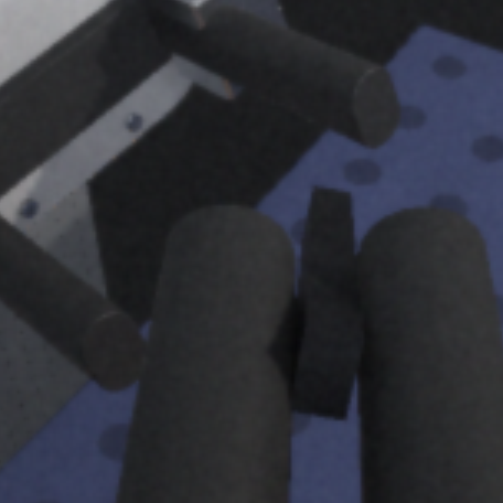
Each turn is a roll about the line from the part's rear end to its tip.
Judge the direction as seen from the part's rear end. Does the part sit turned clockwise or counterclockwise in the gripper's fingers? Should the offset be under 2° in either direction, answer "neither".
Clockwise

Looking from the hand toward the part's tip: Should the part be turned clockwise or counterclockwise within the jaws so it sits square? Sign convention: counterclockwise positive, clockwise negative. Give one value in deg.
11

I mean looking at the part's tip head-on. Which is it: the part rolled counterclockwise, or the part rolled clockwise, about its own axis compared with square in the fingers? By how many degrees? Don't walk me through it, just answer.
Counterclockwise, 11°

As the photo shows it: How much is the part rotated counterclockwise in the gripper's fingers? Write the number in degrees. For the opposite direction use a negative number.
-11
